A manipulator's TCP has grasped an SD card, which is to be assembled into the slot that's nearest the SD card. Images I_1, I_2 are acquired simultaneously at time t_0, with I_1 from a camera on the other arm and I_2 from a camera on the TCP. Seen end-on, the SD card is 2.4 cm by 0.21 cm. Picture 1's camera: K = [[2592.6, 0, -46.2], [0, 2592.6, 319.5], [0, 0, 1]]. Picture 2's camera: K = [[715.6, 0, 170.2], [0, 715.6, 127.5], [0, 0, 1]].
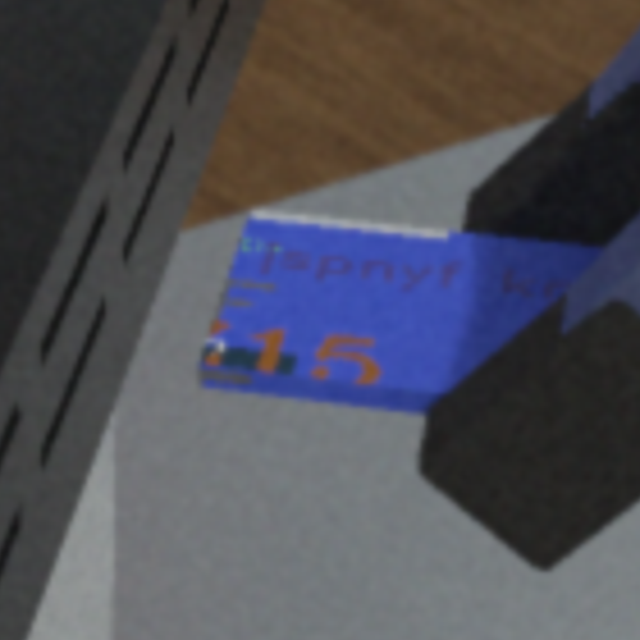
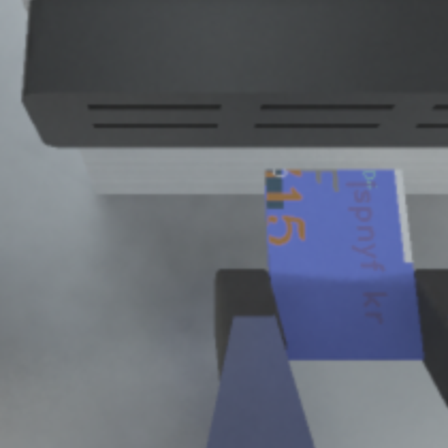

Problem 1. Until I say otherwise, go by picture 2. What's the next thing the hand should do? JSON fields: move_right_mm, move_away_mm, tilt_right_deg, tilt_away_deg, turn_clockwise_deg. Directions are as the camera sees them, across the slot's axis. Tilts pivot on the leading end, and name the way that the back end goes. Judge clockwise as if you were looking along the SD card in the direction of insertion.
{"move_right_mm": 0.0, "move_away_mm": 0.0, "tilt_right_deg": 0, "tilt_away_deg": 0, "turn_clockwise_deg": 0}
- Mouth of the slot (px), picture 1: [75, 276]
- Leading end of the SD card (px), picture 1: [224, 294]
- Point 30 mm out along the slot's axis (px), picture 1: [453, 320]
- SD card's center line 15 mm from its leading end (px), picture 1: [415, 316]
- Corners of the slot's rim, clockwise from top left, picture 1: [107, 191], [106, 216], [41, 370], [41, 343]
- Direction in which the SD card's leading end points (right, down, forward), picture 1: [-0.97, -0.12, 0.23]
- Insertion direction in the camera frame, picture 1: [-0.97, -0.12, 0.23]
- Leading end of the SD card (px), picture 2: [332, 170]
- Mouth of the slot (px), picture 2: [327, 107]
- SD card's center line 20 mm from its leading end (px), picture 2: [341, 285]
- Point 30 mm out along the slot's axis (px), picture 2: [340, 272]
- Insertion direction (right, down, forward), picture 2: [0.00, -0.94, 0.34]
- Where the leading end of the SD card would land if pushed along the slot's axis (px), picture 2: [327, 107]
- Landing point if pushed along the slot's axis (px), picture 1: [75, 276]
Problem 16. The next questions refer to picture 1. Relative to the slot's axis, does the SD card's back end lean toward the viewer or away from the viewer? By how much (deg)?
0°
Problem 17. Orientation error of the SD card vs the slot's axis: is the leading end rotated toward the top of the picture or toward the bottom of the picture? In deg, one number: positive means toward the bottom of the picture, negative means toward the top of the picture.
0
